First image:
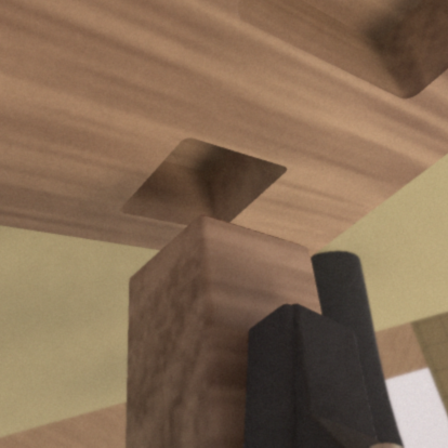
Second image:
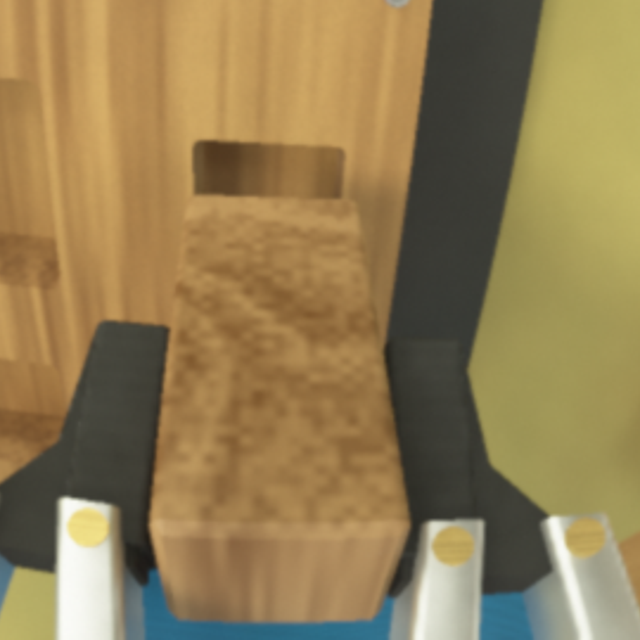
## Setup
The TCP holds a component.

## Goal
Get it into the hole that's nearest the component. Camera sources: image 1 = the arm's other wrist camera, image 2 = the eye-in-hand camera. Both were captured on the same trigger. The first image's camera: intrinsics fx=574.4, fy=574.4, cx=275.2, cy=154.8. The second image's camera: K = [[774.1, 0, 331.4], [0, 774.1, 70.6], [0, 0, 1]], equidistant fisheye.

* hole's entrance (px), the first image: (204, 189)
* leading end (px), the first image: (218, 259)
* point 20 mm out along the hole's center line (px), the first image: (223, 279)
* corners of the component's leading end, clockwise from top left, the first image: (135, 273), (201, 213), (301, 244), (231, 295)
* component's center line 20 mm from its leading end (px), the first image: (227, 365)
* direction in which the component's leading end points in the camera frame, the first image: [-0.14, -0.77, 0.62]
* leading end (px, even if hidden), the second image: (270, 257)
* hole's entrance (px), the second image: (266, 208)
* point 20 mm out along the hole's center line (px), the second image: (262, 280)
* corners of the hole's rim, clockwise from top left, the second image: (192, 138), (346, 147), (334, 271), (193, 263)
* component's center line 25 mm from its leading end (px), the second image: (272, 383)
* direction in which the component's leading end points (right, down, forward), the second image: [-0.07, -0.47, 0.88]
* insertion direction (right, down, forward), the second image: [-0.04, -0.37, 0.93]
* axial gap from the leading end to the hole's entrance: 15.2 mm
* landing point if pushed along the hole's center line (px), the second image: (273, 205)
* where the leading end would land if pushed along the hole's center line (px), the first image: (205, 193)
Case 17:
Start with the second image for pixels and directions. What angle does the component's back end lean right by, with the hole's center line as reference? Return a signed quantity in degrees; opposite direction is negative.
2.1
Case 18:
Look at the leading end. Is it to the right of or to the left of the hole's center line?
right
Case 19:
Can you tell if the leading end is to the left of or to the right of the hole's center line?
right
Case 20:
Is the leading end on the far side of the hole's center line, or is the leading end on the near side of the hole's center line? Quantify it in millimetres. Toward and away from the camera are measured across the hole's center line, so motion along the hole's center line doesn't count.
near side, 0.8 mm
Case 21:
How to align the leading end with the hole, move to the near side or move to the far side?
far side
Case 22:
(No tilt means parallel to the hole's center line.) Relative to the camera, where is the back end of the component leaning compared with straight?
Away from the camera
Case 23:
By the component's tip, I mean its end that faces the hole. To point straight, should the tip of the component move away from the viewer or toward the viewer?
away
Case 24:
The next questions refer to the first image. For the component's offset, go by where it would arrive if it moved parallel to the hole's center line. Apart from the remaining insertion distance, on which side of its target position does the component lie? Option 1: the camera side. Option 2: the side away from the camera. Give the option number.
2
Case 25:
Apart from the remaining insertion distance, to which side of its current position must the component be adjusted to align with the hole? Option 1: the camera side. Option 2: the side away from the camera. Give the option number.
1
